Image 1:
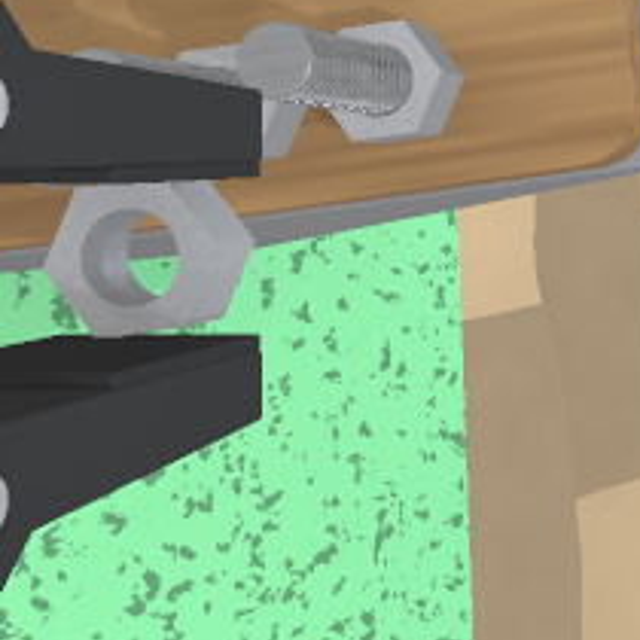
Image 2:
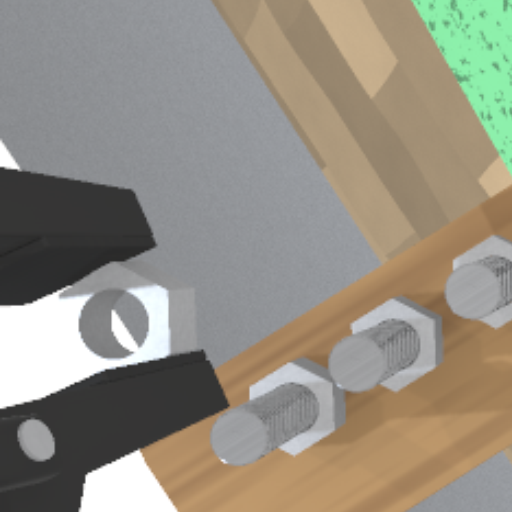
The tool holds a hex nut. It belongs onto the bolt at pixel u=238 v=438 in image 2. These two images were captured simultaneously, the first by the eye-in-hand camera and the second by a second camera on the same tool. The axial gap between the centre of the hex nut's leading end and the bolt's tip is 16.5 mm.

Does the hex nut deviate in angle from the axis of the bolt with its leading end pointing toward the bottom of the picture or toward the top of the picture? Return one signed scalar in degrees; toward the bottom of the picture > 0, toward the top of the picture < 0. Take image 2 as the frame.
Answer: 2
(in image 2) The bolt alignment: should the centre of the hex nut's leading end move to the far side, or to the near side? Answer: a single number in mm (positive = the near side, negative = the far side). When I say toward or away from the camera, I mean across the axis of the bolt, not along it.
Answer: 0
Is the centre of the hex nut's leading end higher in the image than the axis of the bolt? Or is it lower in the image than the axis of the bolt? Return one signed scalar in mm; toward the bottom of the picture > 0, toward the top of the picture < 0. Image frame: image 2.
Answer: -23
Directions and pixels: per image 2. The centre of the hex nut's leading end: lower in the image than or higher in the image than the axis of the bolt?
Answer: higher
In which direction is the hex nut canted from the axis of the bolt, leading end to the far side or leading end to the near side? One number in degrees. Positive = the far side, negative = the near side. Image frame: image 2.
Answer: -3
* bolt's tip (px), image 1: (272, 60)
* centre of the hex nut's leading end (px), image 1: (173, 251)
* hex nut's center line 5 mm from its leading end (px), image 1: (148, 255)
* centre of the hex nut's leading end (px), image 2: (144, 320)
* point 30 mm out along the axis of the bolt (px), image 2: (159, 480)
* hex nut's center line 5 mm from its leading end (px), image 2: (126, 322)
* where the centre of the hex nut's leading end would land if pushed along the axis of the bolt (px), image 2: (189, 311)
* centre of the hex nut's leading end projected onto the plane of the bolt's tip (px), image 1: (254, 248)
